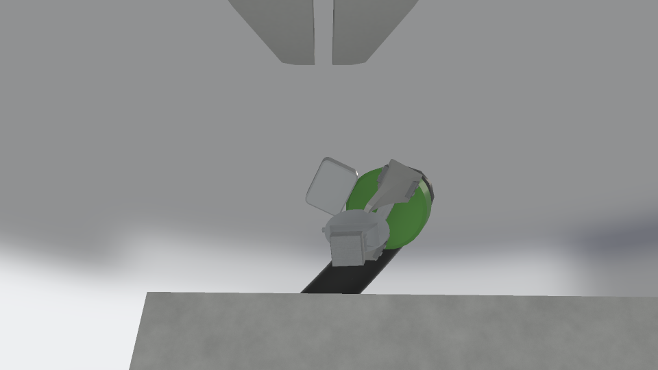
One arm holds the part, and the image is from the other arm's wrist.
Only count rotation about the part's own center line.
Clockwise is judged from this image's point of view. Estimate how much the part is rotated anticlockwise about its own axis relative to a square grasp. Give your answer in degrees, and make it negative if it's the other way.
31.3
